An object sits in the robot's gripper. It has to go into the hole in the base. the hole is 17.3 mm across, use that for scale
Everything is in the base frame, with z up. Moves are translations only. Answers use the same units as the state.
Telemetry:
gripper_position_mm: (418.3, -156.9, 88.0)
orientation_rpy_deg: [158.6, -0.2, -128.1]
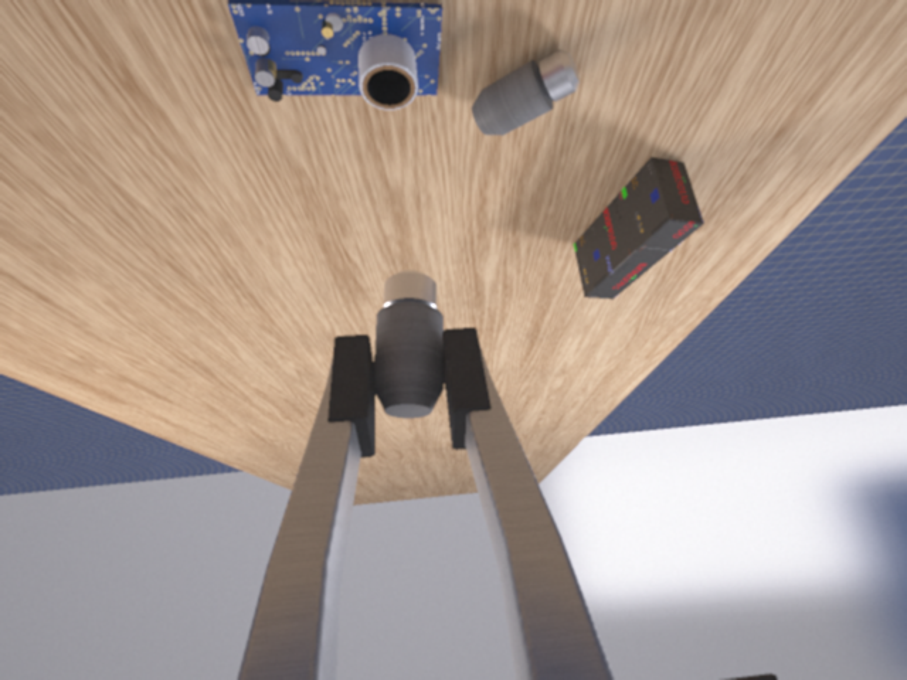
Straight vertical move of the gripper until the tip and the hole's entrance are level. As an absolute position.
(418.3, -156.9, 2.9)
